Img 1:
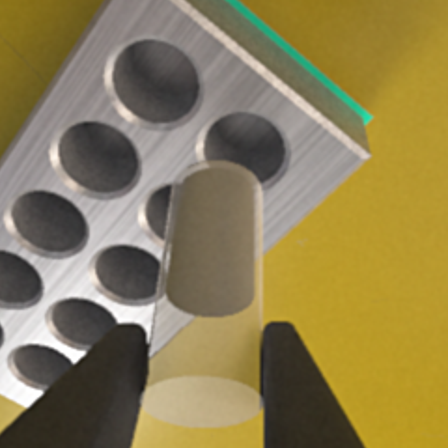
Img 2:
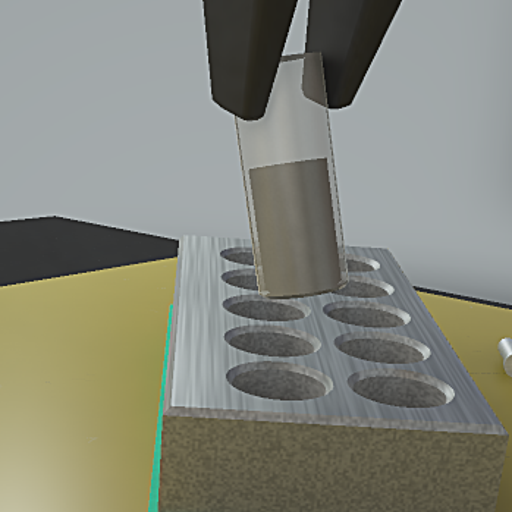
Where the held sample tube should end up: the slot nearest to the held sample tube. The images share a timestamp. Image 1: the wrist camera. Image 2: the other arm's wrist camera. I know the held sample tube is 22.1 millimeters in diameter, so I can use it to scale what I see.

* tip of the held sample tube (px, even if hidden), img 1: x=217, y=190
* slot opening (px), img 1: x=243, y=153
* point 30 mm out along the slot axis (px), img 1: x=231, y=210
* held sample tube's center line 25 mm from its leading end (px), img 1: x=211, y=272
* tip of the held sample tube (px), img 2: x=304, y=291
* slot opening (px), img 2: x=279, y=379
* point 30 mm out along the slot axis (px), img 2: x=290, y=263
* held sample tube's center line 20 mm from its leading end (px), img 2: x=293, y=208
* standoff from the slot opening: 23 mm
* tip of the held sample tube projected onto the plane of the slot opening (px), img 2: x=295, y=378
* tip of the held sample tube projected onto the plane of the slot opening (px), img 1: x=228, y=148
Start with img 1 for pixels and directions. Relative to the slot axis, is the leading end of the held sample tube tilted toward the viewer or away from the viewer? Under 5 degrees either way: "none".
toward
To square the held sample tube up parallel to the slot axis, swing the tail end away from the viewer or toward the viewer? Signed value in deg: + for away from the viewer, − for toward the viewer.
-13
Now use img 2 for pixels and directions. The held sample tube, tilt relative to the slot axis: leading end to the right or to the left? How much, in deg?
13 degrees right
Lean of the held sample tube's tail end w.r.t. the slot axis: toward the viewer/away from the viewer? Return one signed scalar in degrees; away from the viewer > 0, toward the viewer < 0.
7
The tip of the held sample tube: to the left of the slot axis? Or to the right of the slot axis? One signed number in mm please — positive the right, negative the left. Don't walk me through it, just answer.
4
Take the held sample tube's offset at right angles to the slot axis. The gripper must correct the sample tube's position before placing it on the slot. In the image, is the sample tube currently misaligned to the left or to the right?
To the right
